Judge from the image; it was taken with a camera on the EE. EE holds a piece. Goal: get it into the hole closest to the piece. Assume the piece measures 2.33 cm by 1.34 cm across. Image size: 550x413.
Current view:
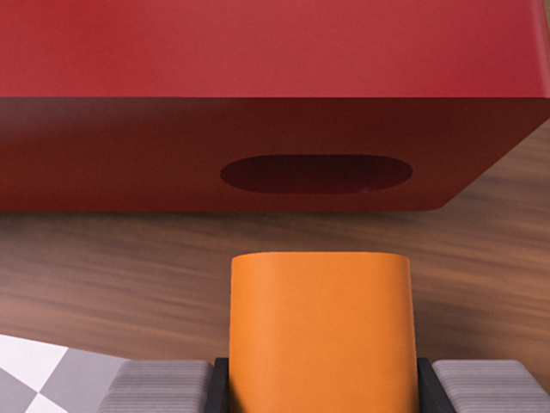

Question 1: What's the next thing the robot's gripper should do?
It's lined up and straight, so slide it straight in.
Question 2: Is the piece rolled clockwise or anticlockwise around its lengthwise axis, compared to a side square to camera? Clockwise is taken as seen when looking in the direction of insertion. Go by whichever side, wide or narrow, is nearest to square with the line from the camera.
Clockwise
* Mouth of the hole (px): (315, 176)
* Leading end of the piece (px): (319, 261)
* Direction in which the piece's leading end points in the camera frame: [0.00, -0.96, 0.28]
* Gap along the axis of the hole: 11.8 mm
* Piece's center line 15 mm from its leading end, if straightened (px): (322, 381)
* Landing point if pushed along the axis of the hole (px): (317, 176)
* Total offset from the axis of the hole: 0.3 mm
